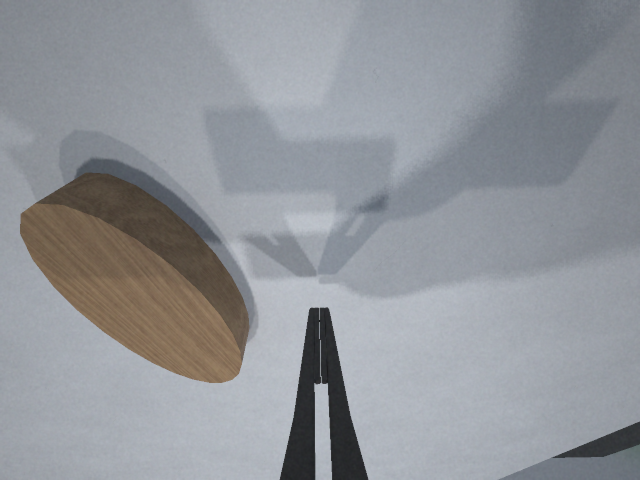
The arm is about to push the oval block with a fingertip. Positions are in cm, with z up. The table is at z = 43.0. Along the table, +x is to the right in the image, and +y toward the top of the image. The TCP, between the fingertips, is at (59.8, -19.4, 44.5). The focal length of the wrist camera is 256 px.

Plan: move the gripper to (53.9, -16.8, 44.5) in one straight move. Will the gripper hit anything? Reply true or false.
true

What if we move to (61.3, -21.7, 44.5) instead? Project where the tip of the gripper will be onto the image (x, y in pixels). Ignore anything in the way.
(348, 336)

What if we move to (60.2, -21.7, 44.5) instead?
(327, 336)

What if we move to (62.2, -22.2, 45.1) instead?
(366, 353)
